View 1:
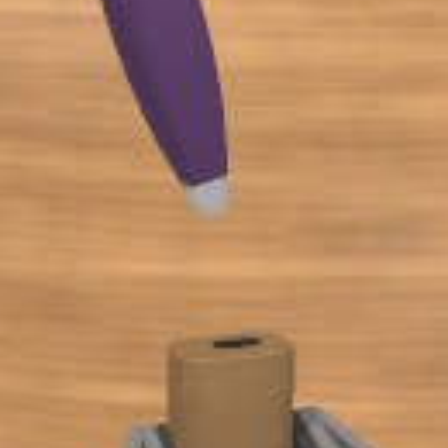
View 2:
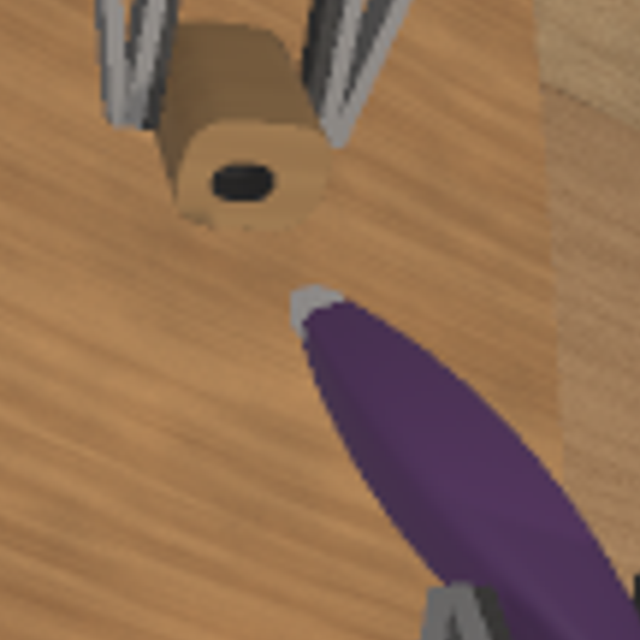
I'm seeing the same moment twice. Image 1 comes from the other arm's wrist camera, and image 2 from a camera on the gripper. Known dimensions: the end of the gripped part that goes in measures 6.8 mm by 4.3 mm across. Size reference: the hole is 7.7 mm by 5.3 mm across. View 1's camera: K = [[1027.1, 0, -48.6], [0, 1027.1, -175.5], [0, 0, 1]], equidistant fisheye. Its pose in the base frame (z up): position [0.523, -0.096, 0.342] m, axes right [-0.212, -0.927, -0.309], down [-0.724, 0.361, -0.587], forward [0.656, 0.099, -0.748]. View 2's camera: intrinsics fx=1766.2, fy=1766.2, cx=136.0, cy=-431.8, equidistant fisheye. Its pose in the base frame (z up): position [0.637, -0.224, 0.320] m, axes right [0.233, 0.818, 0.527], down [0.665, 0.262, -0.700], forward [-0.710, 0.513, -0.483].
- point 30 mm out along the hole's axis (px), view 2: [301, 338]

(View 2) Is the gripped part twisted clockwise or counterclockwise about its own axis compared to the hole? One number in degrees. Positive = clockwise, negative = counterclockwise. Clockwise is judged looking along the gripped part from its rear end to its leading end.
-12

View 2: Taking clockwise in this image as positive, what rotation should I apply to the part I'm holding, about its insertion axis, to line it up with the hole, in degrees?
+12°

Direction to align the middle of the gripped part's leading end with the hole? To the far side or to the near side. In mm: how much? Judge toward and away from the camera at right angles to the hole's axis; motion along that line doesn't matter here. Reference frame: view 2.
near side, 2.4 mm

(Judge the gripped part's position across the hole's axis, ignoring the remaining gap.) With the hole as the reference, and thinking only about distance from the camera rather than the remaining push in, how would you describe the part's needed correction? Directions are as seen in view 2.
Closer to the camera
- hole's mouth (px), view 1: [236, 343]

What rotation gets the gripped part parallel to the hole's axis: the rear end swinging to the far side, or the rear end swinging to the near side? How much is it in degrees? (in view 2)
near side, 8 deg

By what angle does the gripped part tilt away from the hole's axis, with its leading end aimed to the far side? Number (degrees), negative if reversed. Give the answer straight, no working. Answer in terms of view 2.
-8
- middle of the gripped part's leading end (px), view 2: [305, 295]
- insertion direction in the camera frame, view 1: [0.01, 0.96, -0.27]
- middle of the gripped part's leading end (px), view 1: [214, 212]
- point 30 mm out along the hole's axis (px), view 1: [234, 150]
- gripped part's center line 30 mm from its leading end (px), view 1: [157, 26]
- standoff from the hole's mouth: 20.7 mm

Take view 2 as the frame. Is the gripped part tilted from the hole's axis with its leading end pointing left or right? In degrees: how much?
left, 13 deg
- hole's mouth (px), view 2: [243, 183]
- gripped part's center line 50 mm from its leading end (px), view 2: [563, 608]
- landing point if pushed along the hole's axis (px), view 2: [265, 192]
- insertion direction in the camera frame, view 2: [-0.15, -0.24, 0.96]
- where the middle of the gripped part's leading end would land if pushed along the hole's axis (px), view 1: [215, 343]

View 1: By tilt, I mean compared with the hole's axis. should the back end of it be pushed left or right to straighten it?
right

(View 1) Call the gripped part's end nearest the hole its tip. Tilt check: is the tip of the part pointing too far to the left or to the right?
right
